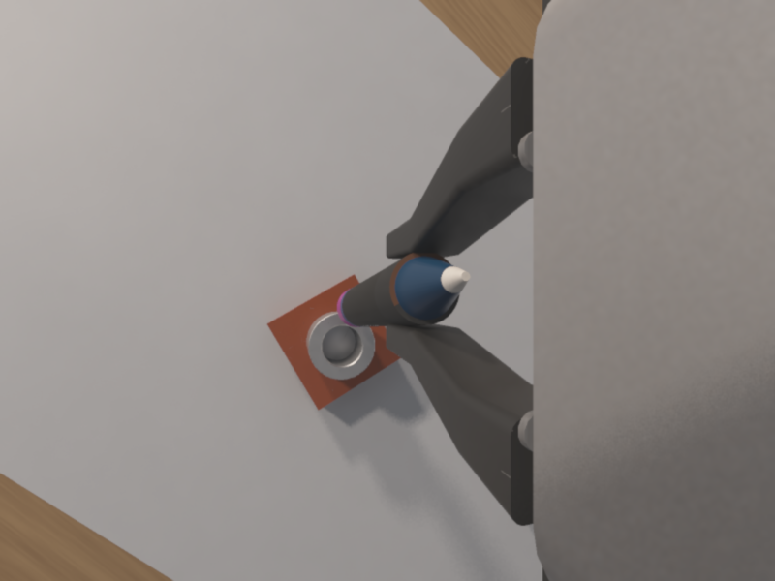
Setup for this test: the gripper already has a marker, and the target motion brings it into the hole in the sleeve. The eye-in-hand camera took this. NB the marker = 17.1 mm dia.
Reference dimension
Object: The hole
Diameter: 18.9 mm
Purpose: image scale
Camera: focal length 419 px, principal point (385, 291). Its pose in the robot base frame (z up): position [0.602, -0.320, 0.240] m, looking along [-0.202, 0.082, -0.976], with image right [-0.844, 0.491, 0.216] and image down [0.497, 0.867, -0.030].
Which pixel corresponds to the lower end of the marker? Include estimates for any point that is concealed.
(355, 307)
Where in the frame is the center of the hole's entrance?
(342, 345)
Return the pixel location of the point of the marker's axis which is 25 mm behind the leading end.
(367, 304)
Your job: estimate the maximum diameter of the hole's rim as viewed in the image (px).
41
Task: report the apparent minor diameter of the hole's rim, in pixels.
40
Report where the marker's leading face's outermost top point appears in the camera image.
(355, 290)
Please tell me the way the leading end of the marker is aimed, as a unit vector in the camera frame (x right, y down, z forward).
[-0.24, 0.09, 0.97]
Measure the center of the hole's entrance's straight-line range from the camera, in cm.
19.8 cm
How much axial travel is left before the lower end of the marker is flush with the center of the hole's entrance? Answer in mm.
Hard to tell when looking along the axis: probably 0 to 15 mm. A side view would help.
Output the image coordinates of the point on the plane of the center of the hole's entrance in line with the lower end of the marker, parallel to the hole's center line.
(352, 307)
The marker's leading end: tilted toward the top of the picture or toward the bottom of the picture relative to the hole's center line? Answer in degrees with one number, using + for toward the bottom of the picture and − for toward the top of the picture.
3
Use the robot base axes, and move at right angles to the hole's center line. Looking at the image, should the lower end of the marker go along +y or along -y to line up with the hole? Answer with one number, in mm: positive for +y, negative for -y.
13
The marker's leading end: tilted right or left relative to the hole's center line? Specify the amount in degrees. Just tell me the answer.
1° left
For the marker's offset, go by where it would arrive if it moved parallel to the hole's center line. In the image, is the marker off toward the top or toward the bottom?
Top
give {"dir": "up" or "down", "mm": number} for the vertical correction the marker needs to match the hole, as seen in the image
{"dir": "down", "mm": 18}
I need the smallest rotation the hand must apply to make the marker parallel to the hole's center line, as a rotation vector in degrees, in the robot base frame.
[-2, 3, 0]
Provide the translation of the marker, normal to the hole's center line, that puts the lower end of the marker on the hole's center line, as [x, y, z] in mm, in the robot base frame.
[13.0, 13.1, 0.0]
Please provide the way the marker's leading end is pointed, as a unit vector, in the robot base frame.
[0.05, 0.04, -1.00]
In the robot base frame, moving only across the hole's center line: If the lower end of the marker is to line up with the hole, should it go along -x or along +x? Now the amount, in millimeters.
13 mm +x
